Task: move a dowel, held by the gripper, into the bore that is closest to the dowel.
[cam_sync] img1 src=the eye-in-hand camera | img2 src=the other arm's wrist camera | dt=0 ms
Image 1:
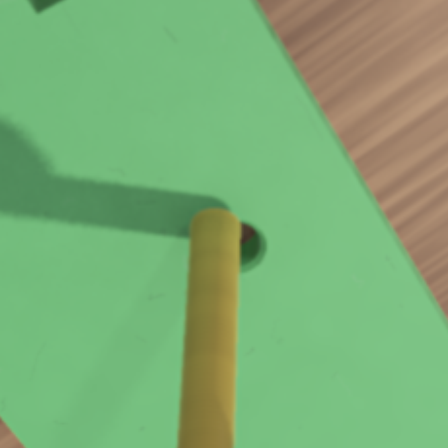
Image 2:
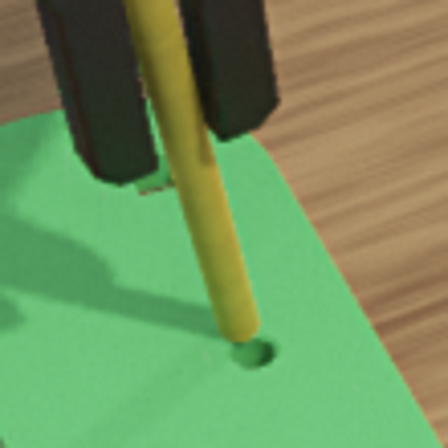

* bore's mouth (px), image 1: (235, 247)
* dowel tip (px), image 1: (215, 226)
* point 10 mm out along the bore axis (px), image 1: (244, 311)
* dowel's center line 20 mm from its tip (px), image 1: (206, 417)
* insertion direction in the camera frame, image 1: [-0.16, -0.44, 0.88]
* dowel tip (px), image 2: (238, 324)
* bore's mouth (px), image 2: (252, 349)
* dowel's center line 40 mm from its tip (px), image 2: (155, 37)
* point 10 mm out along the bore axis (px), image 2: (249, 267)
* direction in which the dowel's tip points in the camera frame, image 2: [0.12, 0.39, 0.91]
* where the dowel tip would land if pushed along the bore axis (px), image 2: (239, 330)
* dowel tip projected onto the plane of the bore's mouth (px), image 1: (214, 221)
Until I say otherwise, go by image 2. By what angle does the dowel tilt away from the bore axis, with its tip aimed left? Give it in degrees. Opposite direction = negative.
-8
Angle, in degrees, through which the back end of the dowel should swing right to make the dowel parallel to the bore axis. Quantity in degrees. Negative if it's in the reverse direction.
8
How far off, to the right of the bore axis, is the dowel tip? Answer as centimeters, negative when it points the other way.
-0.1
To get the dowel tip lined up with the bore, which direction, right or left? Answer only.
right
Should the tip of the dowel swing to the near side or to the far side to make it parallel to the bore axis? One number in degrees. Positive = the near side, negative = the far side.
14
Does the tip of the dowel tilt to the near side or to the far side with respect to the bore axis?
far side
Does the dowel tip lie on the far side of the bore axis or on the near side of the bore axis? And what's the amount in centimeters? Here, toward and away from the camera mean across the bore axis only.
far side, 0.3 cm
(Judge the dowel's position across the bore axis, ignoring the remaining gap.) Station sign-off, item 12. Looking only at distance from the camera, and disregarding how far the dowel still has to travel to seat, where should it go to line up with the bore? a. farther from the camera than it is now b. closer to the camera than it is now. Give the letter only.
b
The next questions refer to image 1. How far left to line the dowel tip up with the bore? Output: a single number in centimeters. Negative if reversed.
-0.1
